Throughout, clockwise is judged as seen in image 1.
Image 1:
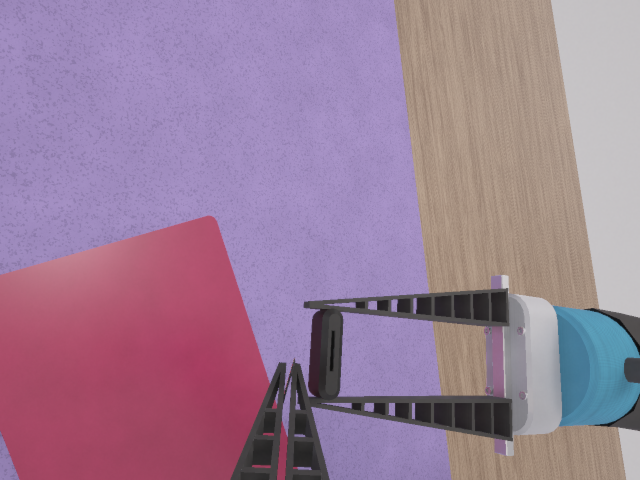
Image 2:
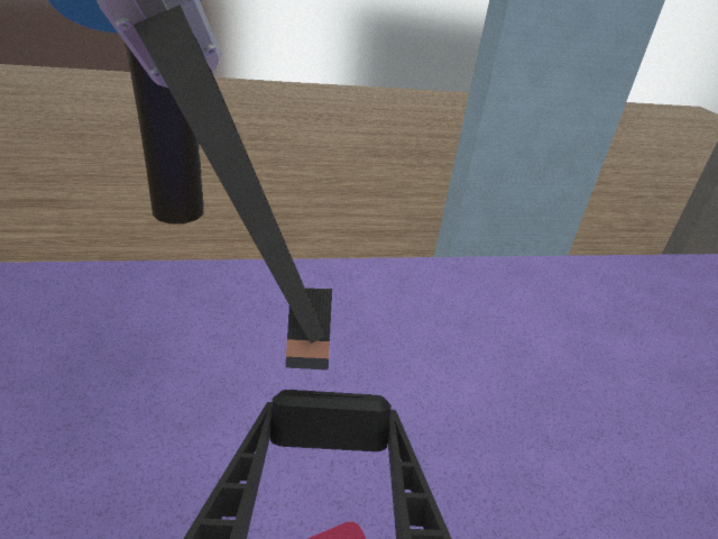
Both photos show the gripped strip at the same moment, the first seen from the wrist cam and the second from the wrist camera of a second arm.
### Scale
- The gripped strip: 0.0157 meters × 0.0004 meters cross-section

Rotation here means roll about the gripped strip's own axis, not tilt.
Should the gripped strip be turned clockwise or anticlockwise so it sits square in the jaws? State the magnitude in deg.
Anticlockwise, 12°
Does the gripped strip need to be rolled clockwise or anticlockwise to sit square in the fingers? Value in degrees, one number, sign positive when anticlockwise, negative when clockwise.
12
